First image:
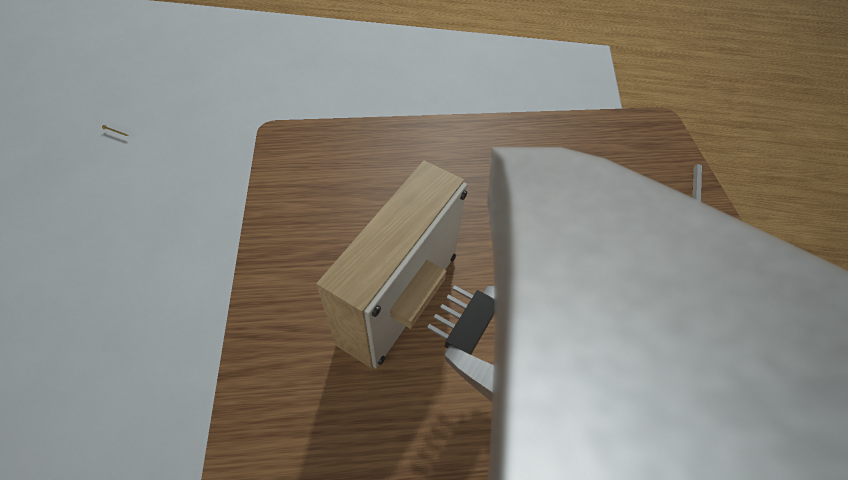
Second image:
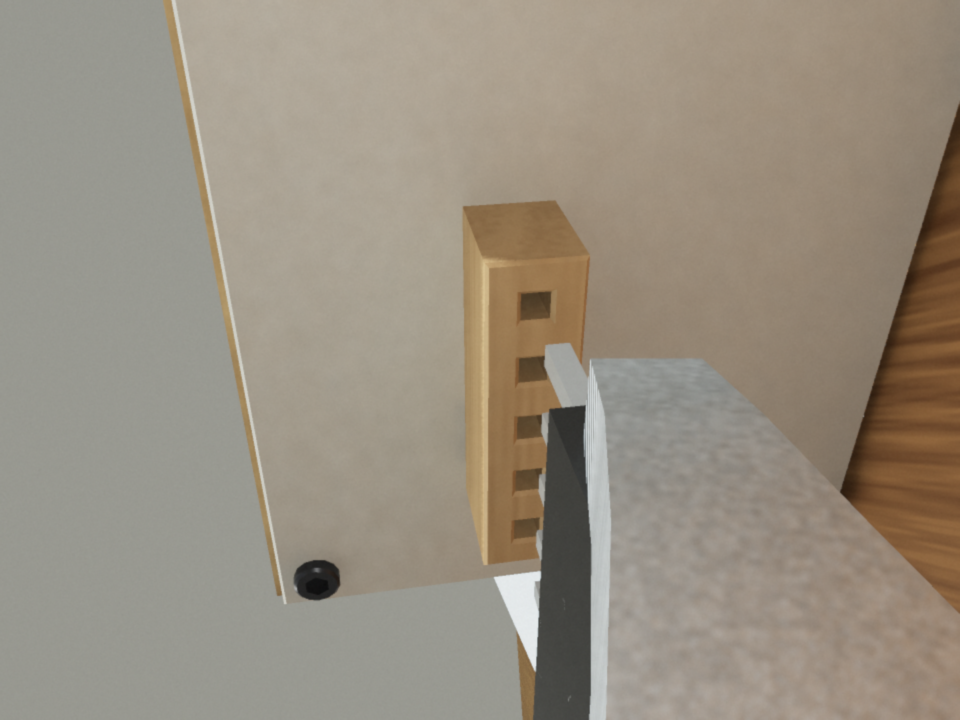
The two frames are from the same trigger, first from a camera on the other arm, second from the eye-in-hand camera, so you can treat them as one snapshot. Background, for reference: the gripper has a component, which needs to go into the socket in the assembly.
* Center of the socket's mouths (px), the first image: (429, 299)
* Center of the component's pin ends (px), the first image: (441, 306)
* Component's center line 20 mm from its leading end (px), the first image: (469, 321)
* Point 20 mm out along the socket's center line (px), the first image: (456, 314)
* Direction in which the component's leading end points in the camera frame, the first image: [-0.85, -0.44, 0.27]
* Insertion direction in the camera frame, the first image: [-0.85, -0.45, 0.27]
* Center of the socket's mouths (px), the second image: (531, 429)
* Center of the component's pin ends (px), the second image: (550, 482)
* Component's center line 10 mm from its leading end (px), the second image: (574, 549)
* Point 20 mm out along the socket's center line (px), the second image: (577, 555)
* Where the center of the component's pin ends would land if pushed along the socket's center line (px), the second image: (531, 430)
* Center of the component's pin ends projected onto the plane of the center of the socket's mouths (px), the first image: (429, 299)
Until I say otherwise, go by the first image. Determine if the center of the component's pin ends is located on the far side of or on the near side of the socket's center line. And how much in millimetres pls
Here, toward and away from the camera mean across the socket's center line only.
0.1 mm to the near side
